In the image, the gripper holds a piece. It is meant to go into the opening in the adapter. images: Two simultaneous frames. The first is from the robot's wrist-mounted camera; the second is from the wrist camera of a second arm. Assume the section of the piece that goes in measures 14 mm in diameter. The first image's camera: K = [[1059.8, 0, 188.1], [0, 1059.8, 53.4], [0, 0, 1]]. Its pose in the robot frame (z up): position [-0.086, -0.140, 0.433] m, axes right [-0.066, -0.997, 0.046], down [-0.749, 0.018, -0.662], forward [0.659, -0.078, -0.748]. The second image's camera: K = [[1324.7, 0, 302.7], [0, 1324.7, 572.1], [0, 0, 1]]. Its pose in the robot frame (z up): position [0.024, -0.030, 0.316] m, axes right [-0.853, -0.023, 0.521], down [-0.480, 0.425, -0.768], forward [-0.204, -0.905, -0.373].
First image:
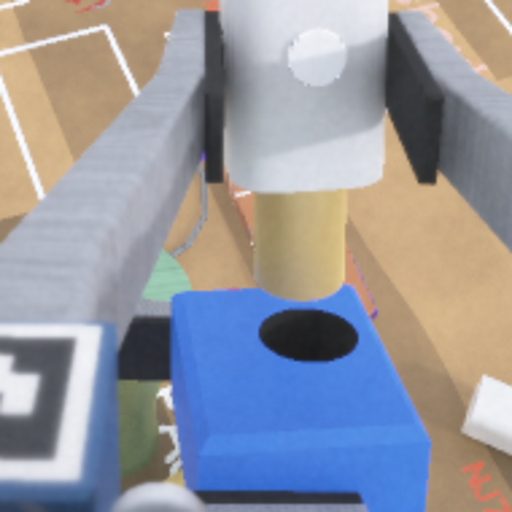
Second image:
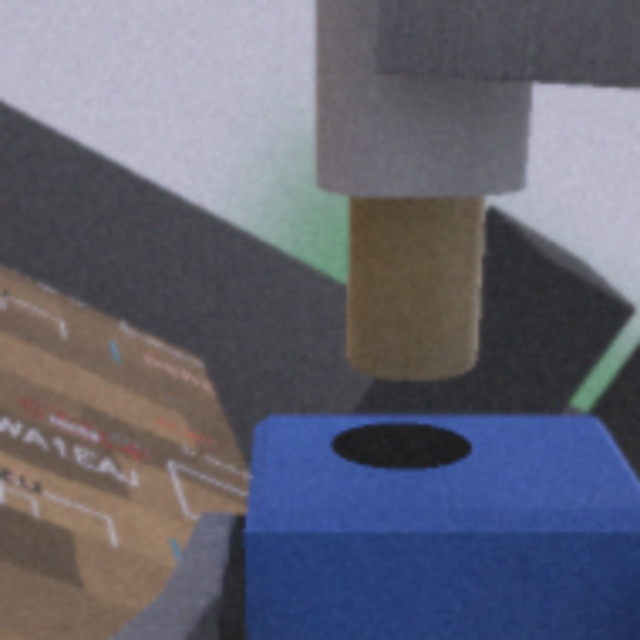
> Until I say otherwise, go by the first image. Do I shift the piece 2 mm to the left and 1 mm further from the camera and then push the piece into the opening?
No. That move goes the wrong way. Shift the piece 2 mm to the right and 1 mm further from the camera. Then push it straight in.
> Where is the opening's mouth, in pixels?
x=308, y=334
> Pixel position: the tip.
x=299, y=279
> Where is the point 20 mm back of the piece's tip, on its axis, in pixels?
x=300, y=160
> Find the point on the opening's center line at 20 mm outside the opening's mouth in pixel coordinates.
x=313, y=220
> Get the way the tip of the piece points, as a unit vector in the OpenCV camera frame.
[0.02, 0.96, 0.29]
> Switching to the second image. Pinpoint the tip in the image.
x=411, y=361
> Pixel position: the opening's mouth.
x=401, y=445
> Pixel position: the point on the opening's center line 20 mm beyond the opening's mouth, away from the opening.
x=406, y=267
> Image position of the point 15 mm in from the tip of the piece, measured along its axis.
x=415, y=221
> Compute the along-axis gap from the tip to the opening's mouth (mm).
10 mm
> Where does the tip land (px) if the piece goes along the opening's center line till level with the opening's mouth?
x=408, y=451
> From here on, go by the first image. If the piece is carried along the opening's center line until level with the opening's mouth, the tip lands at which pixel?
x=296, y=337
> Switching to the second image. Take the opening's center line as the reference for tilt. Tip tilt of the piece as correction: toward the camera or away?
As correction, the tip should be tilted 2° toward the camera.
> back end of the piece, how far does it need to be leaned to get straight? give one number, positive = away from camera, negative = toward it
+2°
